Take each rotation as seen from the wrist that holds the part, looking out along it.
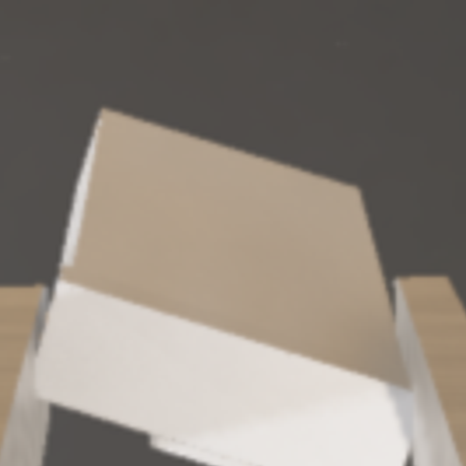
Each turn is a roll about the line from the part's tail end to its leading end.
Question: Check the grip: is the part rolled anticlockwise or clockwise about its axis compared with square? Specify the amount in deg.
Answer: Clockwise, 19°

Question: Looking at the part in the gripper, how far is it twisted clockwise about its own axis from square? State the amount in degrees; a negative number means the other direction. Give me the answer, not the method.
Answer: +19
